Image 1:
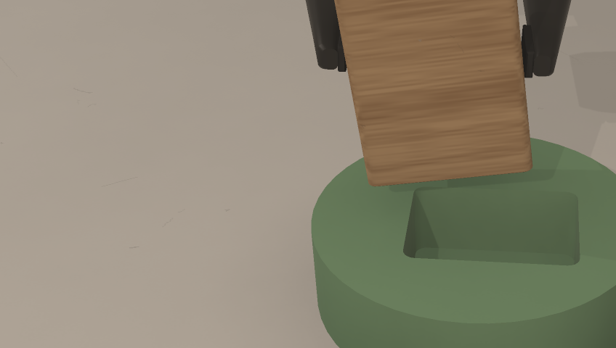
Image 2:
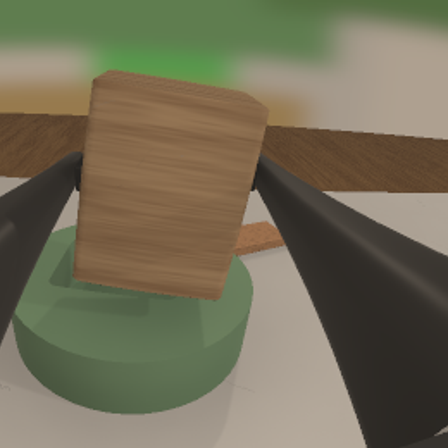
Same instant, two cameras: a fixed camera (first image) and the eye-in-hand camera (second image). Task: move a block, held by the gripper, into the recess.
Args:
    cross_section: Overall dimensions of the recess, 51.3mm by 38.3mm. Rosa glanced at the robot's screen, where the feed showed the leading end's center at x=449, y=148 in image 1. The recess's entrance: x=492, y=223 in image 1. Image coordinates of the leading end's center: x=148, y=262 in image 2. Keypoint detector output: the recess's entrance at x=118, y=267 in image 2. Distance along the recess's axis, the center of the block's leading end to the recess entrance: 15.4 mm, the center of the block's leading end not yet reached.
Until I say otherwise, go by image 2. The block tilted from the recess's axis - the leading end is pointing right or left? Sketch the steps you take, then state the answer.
Leading end at x=148, y=262
50 mm back along its center line: x=173, y=128
If it were straight, that would be at x=155, y=126
The difference has a component of 17.3 px right
At about 3.15 px/mm, that's 17.3 / 3.15 = 5.5 mm
Its top leans asin(5.5 / 50) = 6° that way, so its leading end points left
So: Left
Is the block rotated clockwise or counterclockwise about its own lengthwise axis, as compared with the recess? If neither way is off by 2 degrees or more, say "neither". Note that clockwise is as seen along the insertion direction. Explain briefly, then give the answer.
Across its leading end, its midline runs from x=81, y=251 to x=215, y=271
Matched to the recess, that would run from x=82, y=248 to x=216, y=274
So it's rolled about 4° counterclockwise
So: Counterclockwise
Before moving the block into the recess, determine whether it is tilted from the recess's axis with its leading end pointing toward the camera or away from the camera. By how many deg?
1 degree away
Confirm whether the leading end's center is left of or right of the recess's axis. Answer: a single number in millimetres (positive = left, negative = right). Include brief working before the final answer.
Leading end at x=148, y=262, recess at x=118, y=267
Gap along the axis ≈ 15.4 mm
Pushed straight in, it lands at x=147, y=296
Its miss has a component of 29.3 px right
Scale that way ≈ 2.49 px/mm
Offset = 29.3 / 2.49 = 11.8 mm
So: -11.8
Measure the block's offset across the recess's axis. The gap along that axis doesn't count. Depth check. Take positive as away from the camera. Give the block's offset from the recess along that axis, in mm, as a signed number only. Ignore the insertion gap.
-20.0
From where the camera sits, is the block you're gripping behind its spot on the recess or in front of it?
In front
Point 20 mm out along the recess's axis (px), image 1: x=493, y=168
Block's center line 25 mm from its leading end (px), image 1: x=439, y=78
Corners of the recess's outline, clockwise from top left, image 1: x=414, y=186, x=577, y=192, x=580, y=266, x=401, y=257
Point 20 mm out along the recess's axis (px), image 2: x=119, y=225
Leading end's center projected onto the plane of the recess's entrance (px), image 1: x=449, y=189
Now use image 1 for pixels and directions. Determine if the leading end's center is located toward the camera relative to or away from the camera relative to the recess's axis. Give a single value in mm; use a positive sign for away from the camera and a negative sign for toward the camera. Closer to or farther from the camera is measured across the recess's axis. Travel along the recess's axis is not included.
19.0
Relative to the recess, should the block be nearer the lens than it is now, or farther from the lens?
Nearer
